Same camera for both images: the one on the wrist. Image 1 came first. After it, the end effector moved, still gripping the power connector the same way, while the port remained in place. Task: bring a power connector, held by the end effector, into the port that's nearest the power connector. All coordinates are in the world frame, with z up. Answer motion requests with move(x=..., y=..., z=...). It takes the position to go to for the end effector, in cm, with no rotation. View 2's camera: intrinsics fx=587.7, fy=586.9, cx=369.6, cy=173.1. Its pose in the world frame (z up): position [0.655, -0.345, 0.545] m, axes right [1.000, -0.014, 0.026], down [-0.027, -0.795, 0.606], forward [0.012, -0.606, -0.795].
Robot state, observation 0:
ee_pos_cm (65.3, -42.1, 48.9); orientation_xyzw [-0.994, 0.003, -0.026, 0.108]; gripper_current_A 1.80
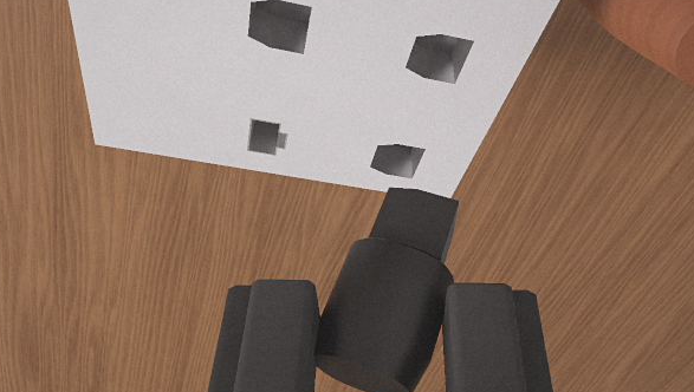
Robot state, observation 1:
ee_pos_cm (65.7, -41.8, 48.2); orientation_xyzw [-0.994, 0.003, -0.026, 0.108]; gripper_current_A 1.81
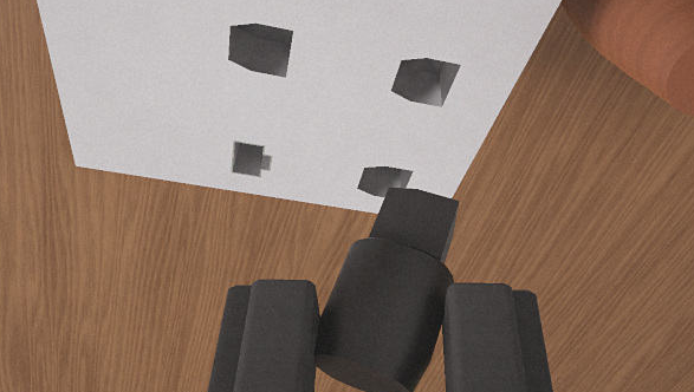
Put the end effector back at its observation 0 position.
move(x=65.3, y=-42.1, z=48.9)
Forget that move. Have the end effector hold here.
move(x=65.7, y=-41.8, z=48.2)
